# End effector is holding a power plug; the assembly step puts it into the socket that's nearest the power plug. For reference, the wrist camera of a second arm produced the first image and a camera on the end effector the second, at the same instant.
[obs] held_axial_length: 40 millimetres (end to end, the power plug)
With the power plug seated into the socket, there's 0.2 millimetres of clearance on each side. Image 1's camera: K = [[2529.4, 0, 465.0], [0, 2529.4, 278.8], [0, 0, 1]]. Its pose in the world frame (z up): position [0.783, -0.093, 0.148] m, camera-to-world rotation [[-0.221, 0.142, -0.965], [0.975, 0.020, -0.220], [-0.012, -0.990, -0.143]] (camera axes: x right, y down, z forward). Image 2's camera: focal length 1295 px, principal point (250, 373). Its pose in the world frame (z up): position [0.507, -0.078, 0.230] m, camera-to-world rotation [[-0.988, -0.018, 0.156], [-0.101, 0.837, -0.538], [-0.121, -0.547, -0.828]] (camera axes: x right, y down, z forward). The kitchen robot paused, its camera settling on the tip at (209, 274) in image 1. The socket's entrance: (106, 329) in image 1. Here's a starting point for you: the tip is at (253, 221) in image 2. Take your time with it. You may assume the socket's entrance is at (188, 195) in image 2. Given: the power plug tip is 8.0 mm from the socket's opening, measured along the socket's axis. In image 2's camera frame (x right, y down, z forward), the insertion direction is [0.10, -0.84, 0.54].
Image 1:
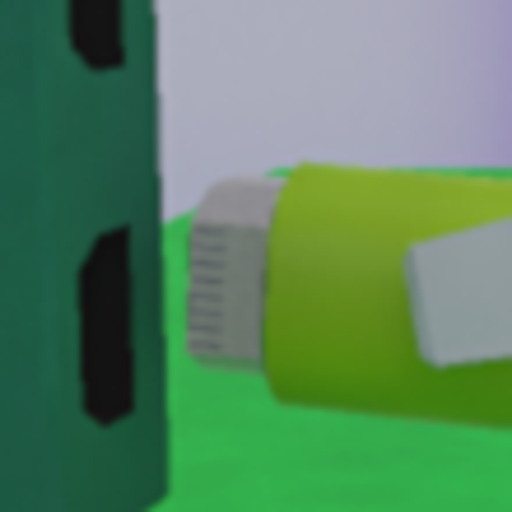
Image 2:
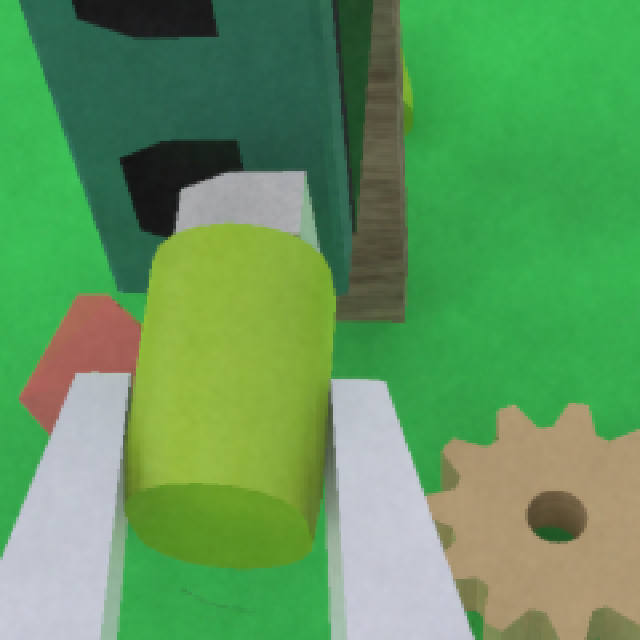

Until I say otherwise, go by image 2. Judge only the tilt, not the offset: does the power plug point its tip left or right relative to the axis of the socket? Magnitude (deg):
1 deg left
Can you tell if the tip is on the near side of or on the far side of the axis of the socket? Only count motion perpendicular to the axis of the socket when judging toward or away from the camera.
Near side
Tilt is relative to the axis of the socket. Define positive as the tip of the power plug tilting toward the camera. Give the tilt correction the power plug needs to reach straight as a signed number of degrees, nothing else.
-4
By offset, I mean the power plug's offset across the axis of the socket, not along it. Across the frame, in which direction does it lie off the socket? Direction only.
right
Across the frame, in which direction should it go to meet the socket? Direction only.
left
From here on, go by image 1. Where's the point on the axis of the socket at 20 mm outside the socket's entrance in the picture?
(293, 334)
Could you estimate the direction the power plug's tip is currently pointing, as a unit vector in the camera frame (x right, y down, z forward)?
[-0.97, -0.10, 0.21]
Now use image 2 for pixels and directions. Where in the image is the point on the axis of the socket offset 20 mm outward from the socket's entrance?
(167, 322)
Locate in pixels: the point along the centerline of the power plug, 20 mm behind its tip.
(237, 365)
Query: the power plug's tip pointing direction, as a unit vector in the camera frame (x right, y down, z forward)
[0.09, -0.88, 0.47]
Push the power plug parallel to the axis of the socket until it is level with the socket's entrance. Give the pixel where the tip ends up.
(259, 171)
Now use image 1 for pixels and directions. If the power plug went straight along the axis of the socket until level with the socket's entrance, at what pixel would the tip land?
(138, 273)
